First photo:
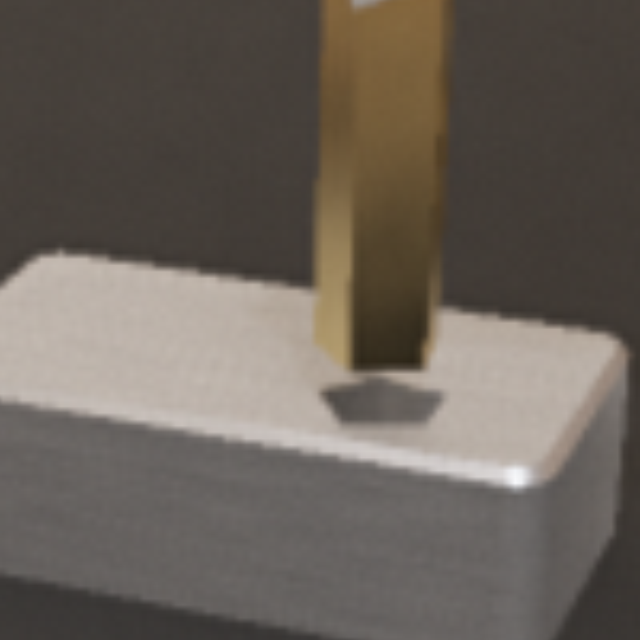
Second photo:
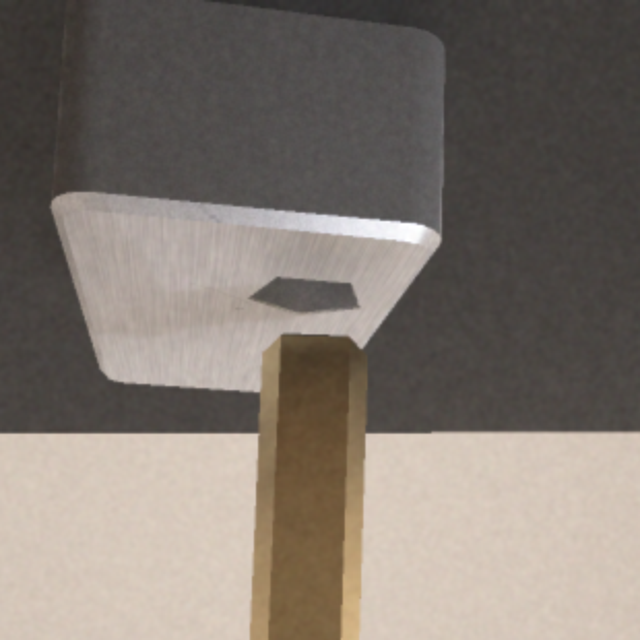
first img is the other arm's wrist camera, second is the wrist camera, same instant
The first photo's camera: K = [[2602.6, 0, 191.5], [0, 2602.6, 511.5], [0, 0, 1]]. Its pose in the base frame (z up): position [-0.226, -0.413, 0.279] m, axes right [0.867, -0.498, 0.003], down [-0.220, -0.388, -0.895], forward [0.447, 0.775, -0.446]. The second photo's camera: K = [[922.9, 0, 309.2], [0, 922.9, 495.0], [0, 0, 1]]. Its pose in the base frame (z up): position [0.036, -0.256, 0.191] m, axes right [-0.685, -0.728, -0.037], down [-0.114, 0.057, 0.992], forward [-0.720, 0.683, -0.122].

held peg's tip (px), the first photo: [378, 352]
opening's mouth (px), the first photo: [382, 401]
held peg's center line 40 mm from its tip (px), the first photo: [390, 36]
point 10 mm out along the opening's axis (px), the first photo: [385, 327]
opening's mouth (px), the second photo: [307, 297]
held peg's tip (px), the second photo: [315, 347]
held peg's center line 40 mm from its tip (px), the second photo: [305, 627]
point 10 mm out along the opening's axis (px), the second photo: [304, 364]
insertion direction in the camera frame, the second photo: [0.04, -0.99, 0.12]
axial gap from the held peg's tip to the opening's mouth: 7.2 mm
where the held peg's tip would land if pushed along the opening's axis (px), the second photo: [317, 298]
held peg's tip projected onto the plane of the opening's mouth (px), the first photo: [376, 405]

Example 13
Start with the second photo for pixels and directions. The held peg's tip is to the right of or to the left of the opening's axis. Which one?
right

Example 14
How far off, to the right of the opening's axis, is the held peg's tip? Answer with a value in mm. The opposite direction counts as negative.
1.5

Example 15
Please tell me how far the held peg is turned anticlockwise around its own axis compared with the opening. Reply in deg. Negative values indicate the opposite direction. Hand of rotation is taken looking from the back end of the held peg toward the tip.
8

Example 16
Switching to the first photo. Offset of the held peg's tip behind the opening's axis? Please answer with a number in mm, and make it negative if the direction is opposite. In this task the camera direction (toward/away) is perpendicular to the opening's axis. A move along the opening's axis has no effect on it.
-1.4

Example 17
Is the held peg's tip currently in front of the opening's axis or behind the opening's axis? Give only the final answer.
in front
